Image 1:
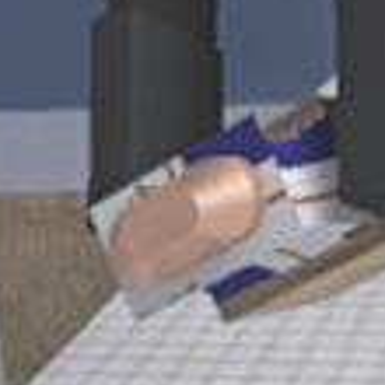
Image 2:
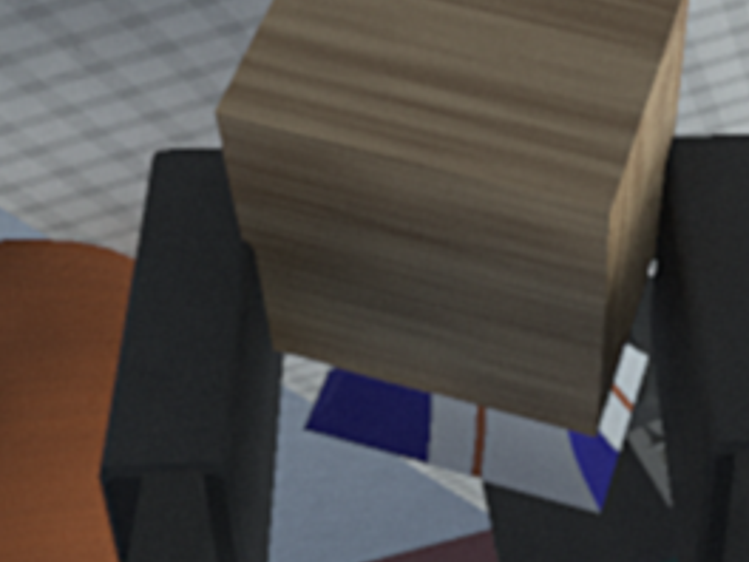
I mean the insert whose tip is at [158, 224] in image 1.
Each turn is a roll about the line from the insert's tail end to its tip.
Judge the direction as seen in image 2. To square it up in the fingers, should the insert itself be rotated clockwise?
no
